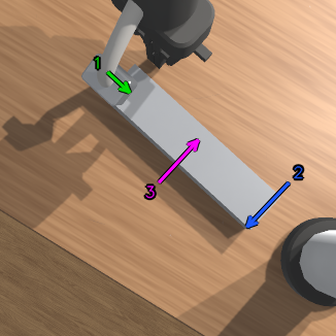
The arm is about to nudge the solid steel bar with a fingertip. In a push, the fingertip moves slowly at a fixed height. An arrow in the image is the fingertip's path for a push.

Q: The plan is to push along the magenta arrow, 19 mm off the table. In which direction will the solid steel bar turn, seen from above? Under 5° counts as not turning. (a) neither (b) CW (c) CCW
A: a
